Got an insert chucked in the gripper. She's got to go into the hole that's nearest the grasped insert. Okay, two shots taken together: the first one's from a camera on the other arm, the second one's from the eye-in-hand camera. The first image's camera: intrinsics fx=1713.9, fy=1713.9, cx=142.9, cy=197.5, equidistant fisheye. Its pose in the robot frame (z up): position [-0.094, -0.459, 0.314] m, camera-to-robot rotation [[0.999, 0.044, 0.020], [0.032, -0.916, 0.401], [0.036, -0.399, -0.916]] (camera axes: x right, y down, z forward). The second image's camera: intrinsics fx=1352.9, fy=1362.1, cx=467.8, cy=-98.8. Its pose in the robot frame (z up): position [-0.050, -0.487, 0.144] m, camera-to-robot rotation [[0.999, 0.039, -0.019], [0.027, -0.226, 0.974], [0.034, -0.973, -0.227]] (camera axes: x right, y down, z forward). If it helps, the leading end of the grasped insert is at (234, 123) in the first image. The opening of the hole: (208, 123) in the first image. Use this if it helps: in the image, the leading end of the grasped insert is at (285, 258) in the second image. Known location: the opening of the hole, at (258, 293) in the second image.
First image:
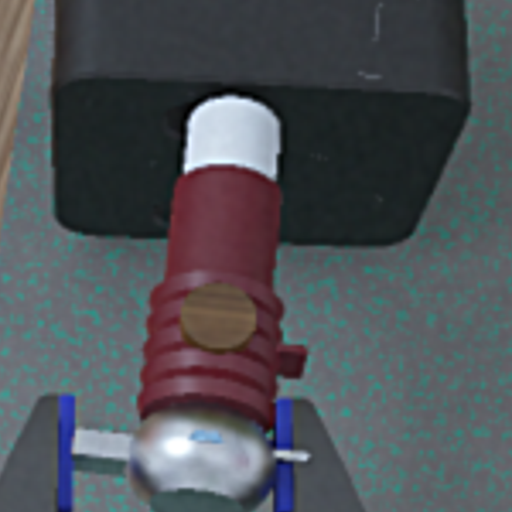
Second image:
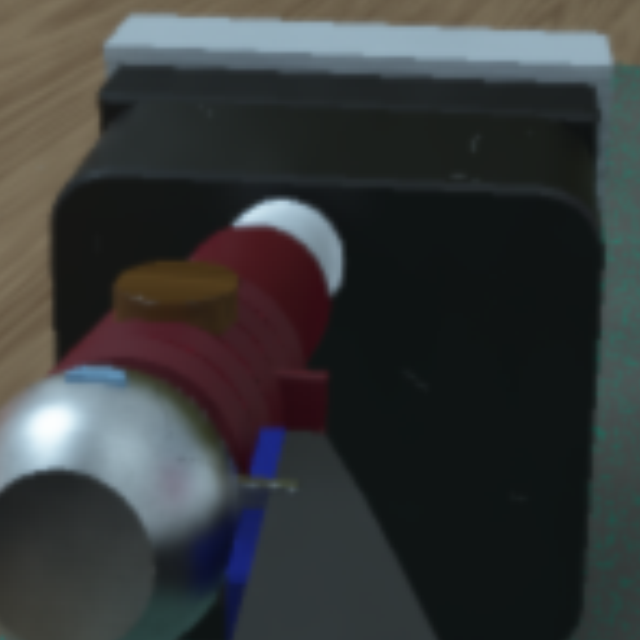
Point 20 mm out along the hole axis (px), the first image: (206, 233)
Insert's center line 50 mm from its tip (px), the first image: (207, 396)
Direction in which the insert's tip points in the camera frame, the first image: [0.11, -0.83, 0.54]
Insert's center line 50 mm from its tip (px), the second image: (147, 446)
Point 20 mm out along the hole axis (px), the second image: (226, 384)
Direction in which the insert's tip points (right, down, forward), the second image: [0.10, -0.06, 0.99]
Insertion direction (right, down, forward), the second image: [0.03, -0.23, 0.97]
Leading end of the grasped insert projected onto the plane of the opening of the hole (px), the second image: (289, 246)
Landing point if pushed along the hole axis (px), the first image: (235, 107)

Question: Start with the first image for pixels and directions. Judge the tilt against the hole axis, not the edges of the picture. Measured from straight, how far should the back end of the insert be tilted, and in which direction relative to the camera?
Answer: 10°, away from the camera

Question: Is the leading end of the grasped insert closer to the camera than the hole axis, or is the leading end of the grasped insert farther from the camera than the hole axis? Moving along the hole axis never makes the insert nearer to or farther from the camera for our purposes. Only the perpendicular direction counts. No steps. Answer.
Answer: Closer

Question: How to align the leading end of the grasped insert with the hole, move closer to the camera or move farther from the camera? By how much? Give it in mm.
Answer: Farther, 6.3 mm

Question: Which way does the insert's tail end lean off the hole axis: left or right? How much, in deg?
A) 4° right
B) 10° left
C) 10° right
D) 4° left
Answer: D

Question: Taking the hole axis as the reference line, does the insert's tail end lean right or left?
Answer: Left

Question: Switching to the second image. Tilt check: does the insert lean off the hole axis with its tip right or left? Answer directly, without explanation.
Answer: Right

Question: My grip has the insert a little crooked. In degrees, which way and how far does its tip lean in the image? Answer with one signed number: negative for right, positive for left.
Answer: -7°

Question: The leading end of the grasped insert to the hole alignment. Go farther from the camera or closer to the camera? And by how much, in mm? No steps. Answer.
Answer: Farther, 7.4 mm

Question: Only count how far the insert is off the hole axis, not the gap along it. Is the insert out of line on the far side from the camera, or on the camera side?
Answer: On the camera side, 7.4 mm.
